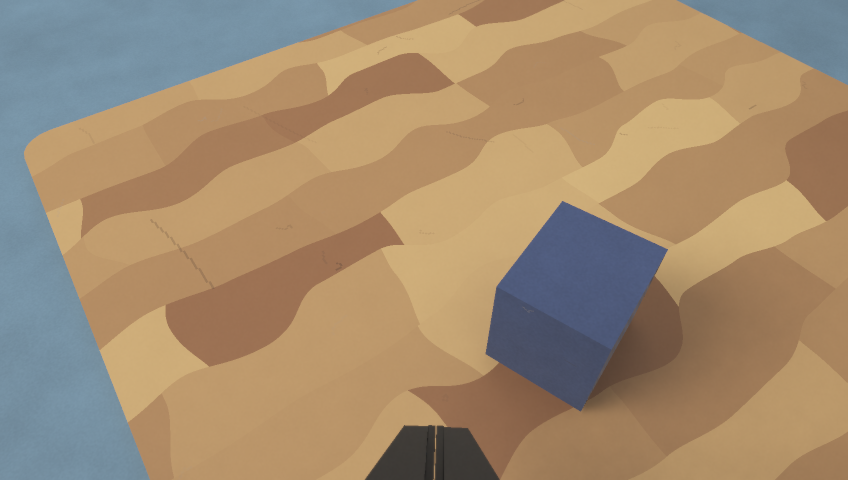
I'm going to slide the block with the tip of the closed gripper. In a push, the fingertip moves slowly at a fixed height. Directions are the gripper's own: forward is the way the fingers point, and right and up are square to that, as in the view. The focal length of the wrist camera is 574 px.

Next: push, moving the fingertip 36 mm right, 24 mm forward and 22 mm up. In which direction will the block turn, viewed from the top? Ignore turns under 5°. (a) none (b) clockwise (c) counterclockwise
c
